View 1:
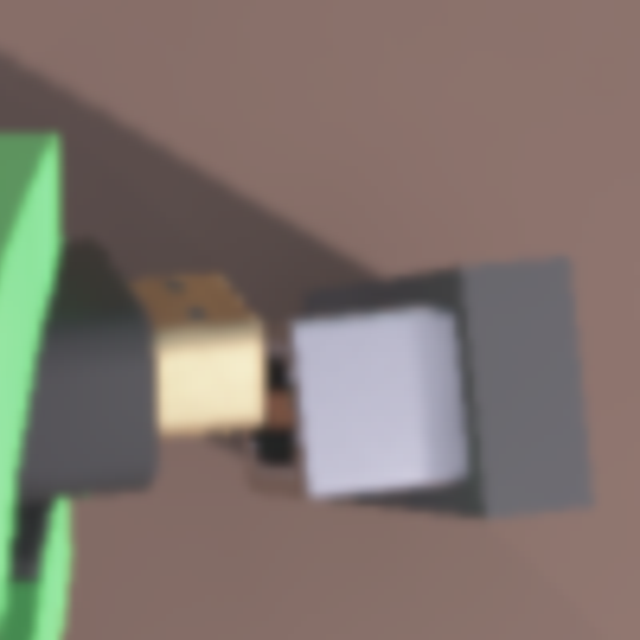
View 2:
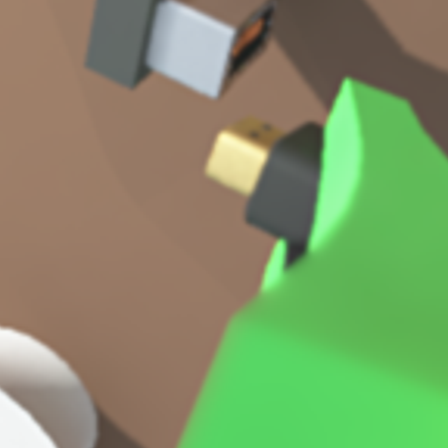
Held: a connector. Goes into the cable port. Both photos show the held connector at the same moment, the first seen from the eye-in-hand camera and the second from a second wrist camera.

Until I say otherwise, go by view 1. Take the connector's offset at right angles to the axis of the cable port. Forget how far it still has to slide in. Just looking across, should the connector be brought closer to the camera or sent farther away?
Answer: farther away

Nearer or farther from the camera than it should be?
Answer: nearer

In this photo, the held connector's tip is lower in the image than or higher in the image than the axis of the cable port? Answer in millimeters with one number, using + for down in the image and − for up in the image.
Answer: -4.3

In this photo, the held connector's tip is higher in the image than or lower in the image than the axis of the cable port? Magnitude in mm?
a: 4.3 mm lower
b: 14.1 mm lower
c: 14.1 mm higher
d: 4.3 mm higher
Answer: d

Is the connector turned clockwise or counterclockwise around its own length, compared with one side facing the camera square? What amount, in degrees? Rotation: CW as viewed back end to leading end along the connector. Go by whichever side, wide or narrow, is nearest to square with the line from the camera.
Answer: 22 deg clockwise

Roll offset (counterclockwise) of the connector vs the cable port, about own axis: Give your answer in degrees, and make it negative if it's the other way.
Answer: -22

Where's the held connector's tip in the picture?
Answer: (239, 348)

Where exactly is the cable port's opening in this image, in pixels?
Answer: (270, 410)

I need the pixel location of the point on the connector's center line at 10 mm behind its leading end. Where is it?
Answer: (83, 364)

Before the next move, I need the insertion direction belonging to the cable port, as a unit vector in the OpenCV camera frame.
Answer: [0.97, -0.11, 0.23]

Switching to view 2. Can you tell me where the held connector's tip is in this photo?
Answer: (227, 144)

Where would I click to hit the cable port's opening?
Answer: (251, 40)

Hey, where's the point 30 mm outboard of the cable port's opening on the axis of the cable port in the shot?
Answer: (445, 131)

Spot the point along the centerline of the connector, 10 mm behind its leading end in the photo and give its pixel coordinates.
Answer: (295, 177)

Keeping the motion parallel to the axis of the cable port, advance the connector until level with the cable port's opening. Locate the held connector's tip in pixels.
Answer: (187, 124)

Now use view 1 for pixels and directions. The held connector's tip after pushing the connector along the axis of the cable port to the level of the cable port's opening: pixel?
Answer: (331, 339)

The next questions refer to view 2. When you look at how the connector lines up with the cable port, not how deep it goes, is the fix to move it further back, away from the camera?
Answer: Yes

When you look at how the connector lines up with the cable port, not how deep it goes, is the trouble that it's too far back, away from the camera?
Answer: No
